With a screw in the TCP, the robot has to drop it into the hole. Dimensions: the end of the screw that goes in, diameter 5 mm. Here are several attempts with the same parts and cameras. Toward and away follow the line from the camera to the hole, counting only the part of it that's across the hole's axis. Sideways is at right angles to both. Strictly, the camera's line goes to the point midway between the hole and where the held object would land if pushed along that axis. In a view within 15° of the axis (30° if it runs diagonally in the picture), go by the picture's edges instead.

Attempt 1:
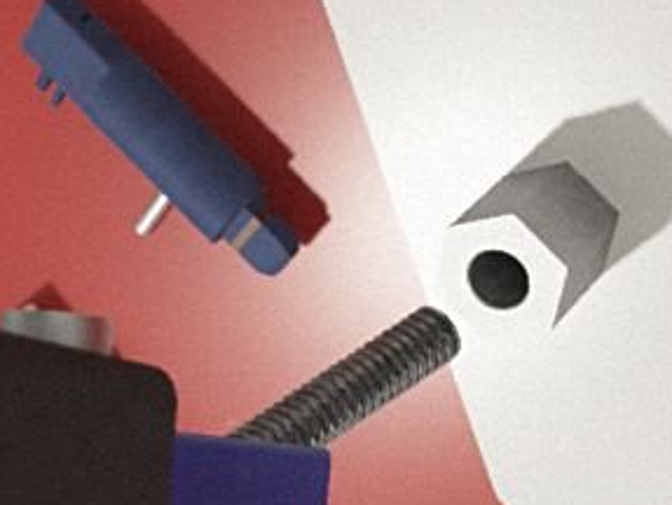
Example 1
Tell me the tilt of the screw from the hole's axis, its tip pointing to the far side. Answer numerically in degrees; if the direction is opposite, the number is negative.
-17

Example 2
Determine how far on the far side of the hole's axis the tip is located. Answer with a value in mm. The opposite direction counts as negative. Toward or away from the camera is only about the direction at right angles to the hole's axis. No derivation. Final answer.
-8

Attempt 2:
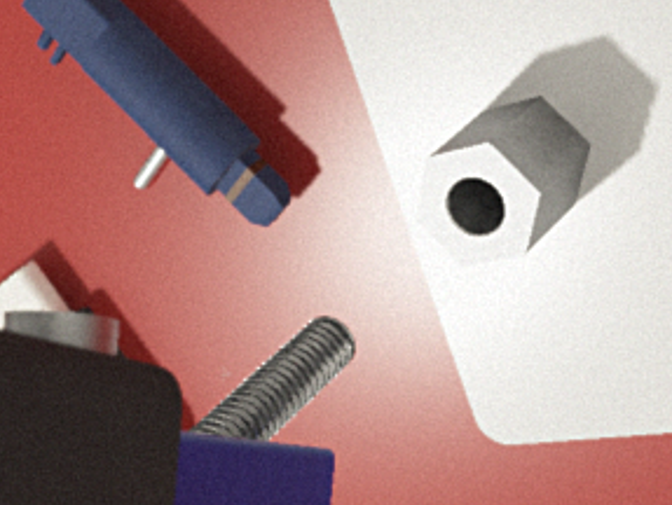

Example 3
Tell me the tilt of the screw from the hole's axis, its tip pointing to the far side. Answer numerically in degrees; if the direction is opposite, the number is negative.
0

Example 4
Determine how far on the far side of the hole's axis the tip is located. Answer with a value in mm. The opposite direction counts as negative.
0

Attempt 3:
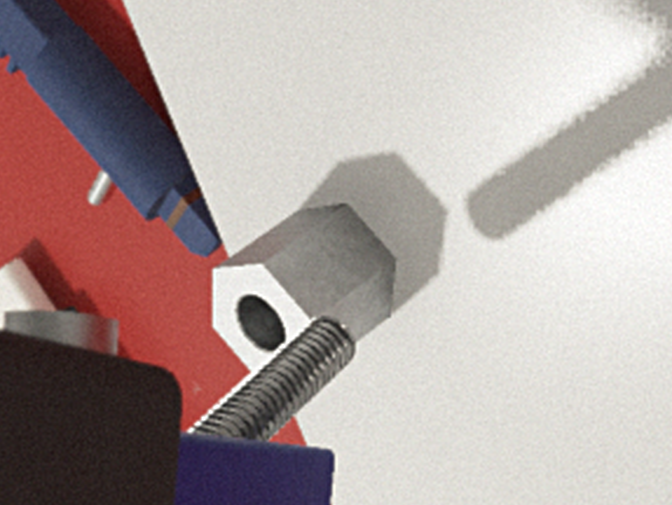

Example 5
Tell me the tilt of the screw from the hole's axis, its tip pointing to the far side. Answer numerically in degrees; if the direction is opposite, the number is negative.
11

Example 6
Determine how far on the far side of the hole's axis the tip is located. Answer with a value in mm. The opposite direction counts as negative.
-8

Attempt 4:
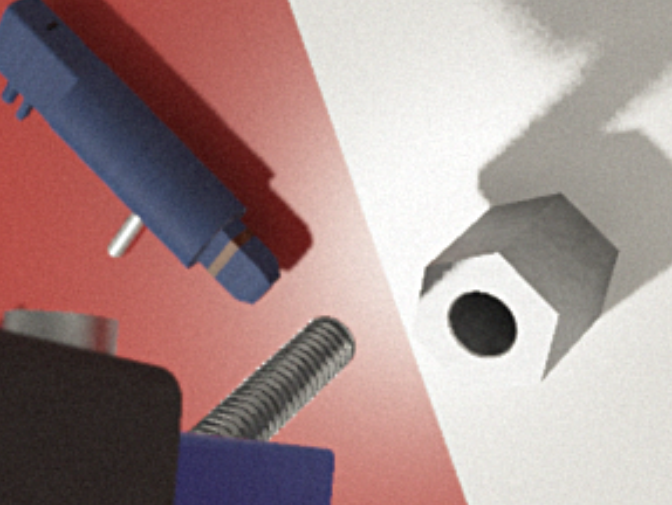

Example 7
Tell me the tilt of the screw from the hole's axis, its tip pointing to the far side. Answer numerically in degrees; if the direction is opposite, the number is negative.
0

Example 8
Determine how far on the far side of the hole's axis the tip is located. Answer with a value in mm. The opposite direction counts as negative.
9

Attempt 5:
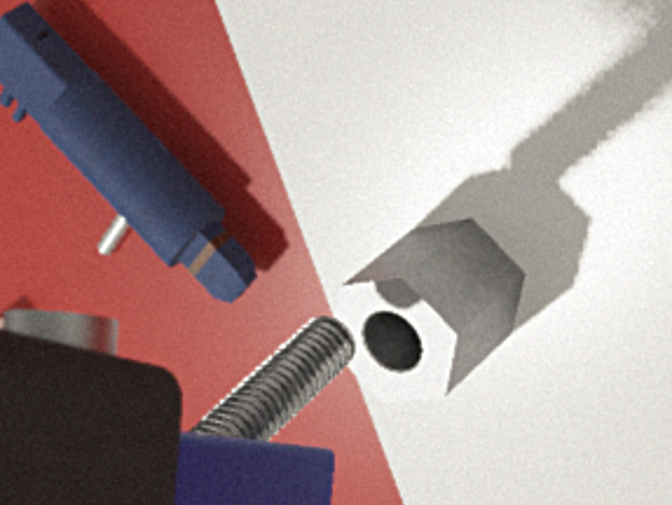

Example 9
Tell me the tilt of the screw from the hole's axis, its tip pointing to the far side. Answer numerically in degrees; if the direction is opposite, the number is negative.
3

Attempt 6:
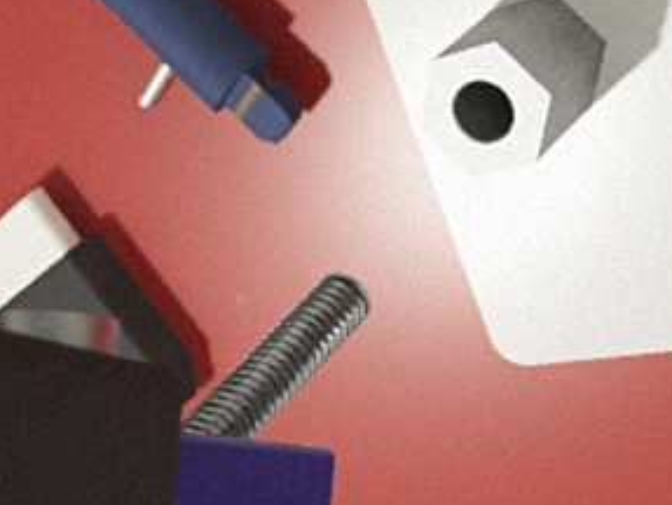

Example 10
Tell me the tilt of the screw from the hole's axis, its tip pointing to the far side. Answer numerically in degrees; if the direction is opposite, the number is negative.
-5

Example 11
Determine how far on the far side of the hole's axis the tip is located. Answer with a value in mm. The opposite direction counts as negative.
2

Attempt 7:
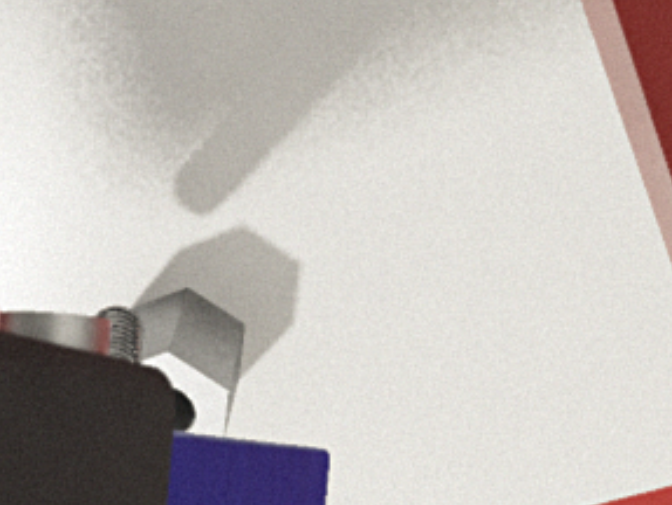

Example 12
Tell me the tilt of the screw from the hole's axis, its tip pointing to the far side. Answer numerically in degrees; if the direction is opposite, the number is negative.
5

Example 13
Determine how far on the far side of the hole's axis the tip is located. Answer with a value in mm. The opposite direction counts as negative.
-8

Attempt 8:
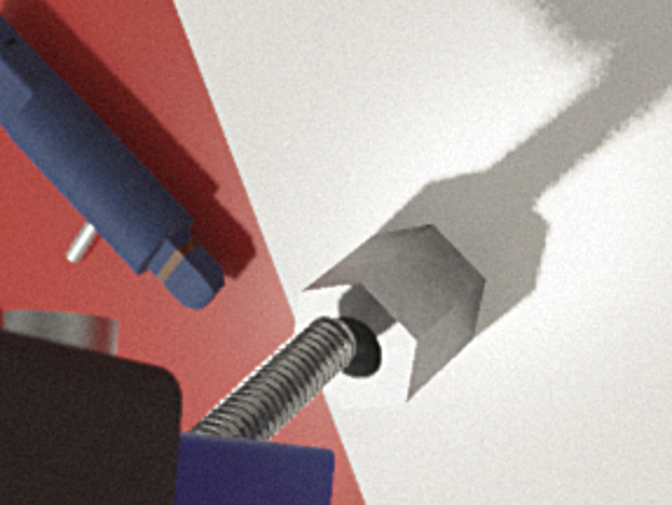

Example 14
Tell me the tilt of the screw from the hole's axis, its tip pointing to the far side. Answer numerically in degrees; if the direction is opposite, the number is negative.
3

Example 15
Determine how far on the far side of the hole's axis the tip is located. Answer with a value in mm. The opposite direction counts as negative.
-1
